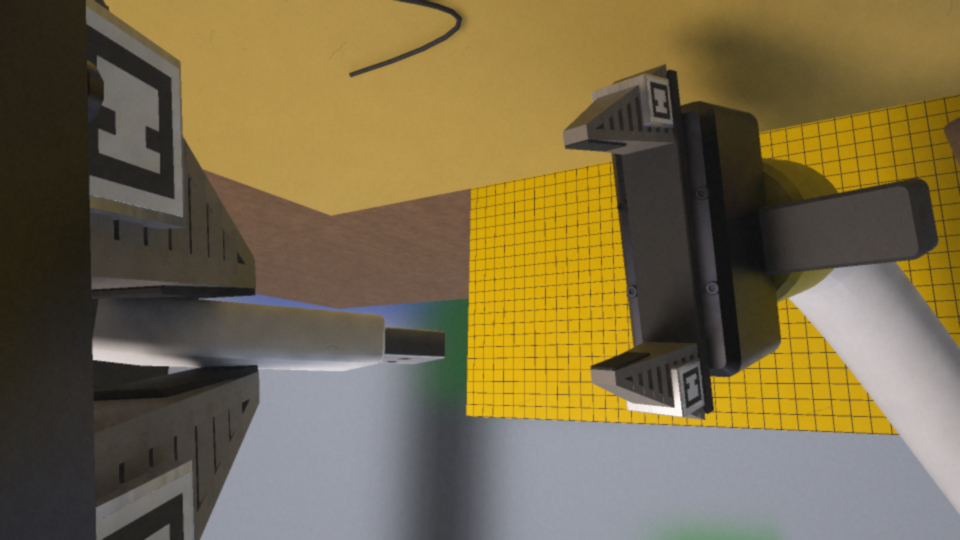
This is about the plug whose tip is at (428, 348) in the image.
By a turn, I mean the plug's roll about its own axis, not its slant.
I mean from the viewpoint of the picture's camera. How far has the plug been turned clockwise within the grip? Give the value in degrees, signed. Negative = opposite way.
-9
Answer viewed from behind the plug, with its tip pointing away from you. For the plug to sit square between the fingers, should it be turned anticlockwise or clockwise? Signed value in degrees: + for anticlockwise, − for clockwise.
-9
